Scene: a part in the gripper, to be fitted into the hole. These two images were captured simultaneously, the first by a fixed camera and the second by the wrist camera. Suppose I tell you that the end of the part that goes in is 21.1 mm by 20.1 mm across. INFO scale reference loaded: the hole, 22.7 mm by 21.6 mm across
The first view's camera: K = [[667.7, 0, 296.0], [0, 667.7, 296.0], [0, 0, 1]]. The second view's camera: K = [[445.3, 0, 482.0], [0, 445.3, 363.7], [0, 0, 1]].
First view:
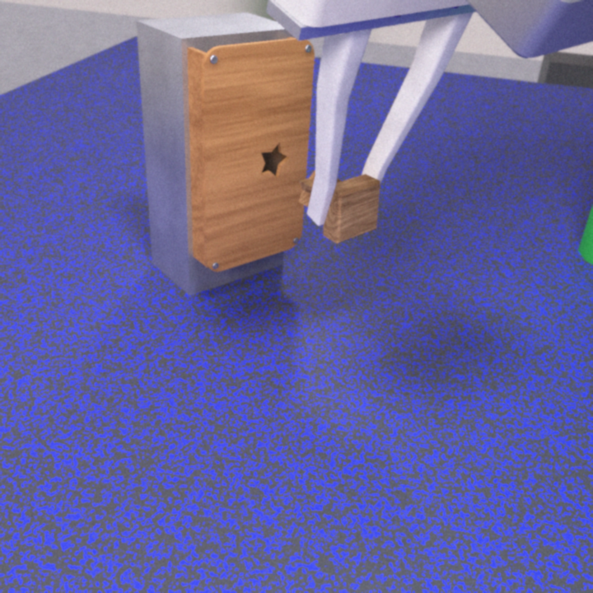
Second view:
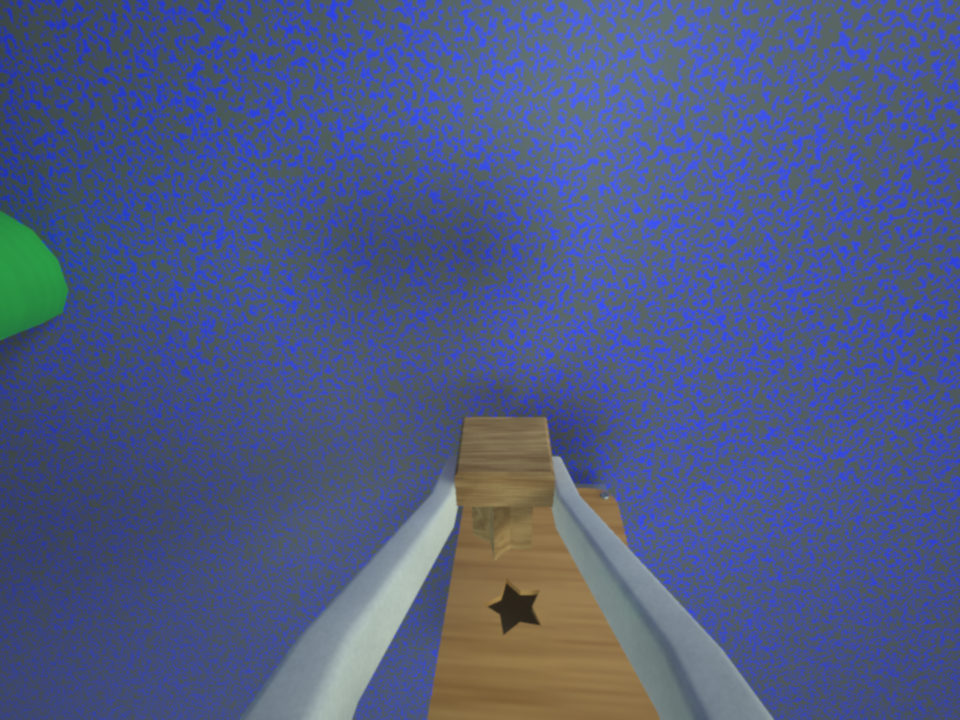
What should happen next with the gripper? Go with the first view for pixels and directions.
Twist the part 3° clockwise, as seen from its rear end. Shift the part 2.9 mm toward the top of the picture and 5.8 mm nearer to the camera. Then push it straight in.
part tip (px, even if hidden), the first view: [309, 186]
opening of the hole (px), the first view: [274, 161]
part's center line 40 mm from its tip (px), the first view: [356, 211]
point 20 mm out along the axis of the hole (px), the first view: [295, 172]
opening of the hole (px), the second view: [514, 605]
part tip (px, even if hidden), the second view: [504, 537]
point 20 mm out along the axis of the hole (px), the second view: [513, 569]
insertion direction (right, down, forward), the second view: [0.04, 0.89, 0.46]
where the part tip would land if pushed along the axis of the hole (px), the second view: [506, 591]
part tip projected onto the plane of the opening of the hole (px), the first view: [278, 169]
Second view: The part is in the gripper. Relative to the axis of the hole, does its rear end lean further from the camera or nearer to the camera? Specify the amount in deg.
nearer, 1°
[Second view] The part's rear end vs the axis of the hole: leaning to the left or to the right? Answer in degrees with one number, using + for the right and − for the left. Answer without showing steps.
+1
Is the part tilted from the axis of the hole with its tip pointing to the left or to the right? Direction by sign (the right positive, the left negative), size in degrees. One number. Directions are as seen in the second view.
-1
